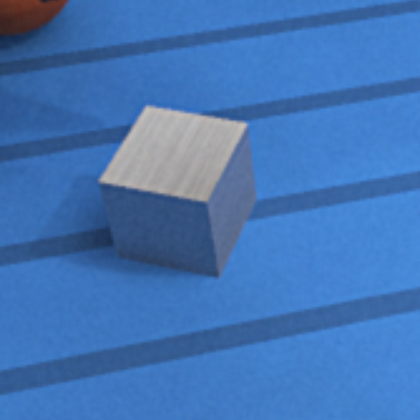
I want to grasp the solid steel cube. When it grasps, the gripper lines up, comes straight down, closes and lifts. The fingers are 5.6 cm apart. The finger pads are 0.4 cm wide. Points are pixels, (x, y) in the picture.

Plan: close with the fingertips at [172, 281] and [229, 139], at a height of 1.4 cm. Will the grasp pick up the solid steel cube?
Yes.
